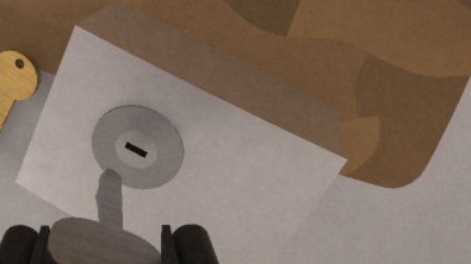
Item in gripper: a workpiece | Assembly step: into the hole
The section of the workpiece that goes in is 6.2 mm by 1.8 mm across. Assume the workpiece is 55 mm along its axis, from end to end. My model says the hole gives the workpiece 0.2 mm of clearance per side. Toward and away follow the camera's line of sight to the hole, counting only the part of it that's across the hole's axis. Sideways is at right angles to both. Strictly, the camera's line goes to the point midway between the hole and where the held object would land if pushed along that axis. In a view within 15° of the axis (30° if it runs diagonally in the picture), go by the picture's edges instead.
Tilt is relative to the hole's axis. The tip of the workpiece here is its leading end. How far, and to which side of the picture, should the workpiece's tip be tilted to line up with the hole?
12° to the right
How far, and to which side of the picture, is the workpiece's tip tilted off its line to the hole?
12° to the left
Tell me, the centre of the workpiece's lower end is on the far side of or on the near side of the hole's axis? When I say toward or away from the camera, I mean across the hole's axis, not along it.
far side
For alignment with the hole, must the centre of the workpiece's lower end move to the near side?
yes
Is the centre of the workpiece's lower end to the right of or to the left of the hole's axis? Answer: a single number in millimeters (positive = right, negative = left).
-3.0
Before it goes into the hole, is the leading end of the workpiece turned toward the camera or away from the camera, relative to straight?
away
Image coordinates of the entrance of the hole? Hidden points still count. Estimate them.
[136, 149]
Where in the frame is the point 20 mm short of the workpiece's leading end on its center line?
[107, 203]
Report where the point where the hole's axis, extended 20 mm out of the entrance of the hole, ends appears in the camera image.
[112, 186]
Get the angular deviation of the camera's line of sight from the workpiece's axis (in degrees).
22
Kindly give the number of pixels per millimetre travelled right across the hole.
3.6
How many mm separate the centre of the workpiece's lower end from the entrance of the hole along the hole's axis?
10.8 mm
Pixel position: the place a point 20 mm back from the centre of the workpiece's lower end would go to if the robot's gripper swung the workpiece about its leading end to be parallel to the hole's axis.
[80, 212]
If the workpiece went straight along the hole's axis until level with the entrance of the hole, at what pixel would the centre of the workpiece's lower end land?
[121, 152]
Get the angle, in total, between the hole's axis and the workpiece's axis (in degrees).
21
